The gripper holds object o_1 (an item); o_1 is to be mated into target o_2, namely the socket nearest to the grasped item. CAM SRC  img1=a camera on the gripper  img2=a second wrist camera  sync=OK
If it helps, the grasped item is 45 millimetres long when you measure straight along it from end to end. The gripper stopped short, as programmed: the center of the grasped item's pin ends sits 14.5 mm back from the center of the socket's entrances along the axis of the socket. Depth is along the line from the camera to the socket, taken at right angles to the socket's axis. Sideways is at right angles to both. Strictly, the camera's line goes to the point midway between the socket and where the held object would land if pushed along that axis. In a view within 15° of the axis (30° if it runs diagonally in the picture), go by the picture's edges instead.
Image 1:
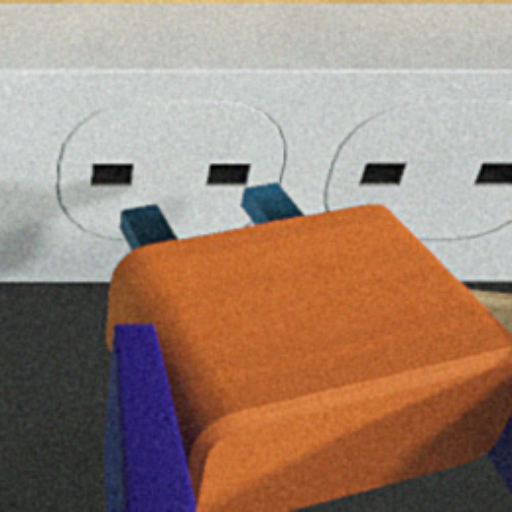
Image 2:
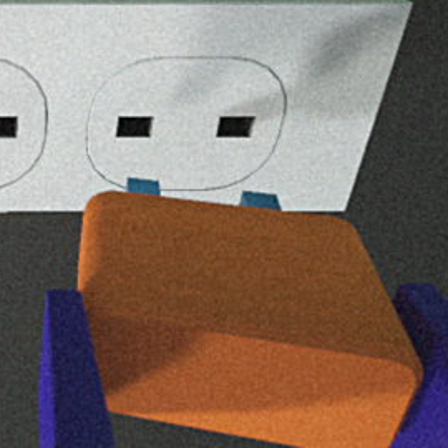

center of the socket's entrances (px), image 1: (170,174)
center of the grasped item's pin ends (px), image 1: (198,202)
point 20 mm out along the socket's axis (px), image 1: (193,253)
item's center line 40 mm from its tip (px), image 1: (339,412)
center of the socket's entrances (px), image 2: (185,127)
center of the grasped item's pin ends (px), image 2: (198,191)
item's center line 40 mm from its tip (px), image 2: (230,358)
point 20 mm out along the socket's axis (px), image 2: (219,183)
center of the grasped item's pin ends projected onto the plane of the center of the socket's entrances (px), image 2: (175,150)
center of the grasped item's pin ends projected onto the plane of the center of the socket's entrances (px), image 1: (180,149)

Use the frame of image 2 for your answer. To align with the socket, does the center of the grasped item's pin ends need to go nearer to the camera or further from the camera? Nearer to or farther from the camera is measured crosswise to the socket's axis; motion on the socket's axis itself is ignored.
nearer

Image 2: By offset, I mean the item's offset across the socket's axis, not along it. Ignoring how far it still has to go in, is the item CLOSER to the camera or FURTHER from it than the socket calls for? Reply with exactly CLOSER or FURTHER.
FURTHER

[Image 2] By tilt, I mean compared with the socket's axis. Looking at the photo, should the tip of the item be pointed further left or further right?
It should be pointed further left.

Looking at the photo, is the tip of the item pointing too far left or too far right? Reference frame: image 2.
It's pointing too far right.

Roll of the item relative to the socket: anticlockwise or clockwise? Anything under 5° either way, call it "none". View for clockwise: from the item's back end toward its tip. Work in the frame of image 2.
none

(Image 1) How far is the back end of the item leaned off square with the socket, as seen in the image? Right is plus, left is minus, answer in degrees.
12.2°
